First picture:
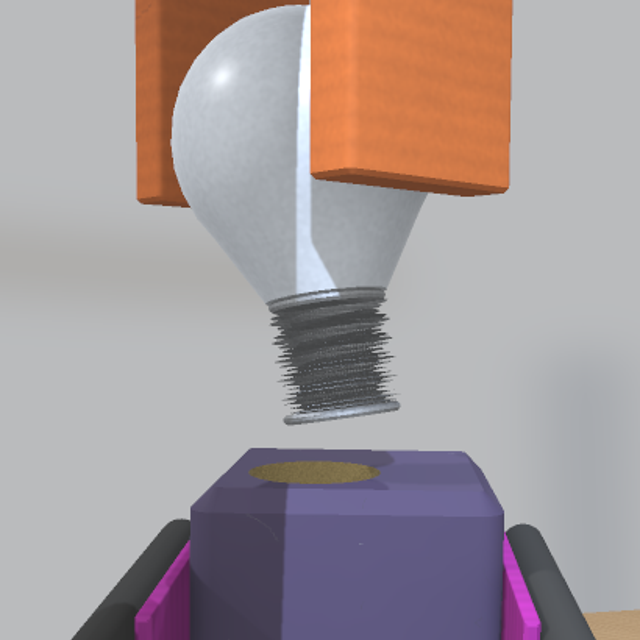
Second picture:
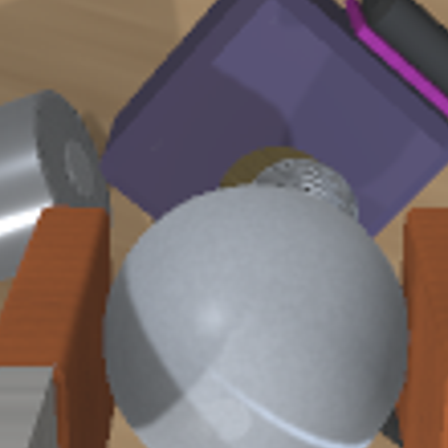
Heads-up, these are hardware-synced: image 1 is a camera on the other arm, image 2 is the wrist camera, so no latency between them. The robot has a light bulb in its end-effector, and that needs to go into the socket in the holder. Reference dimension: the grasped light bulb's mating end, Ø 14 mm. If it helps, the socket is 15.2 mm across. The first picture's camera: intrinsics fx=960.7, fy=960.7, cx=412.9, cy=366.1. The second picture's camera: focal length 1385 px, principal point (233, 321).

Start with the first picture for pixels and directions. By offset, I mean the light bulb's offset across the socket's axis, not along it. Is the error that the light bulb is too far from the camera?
No
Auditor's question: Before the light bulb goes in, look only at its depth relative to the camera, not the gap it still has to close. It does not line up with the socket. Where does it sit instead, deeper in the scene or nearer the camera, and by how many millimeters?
Nearer the camera, 1.1 mm
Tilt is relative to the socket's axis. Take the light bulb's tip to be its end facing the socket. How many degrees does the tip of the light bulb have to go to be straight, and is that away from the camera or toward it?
6°, away from the camera
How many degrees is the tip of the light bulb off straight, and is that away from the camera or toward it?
6°, toward the camera
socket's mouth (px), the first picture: (315, 471)
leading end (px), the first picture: (342, 417)
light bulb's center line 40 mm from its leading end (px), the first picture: (296, 74)
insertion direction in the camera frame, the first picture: [-0.02, 1.00, 0.06]
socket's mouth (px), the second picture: (277, 205)
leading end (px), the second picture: (301, 210)
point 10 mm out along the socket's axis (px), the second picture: (278, 235)
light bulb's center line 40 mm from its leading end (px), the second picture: (240, 381)
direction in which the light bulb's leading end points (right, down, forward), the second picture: [0.18, -0.47, 0.86]
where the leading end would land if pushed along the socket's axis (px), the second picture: (300, 192)
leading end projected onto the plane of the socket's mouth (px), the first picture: (341, 473)
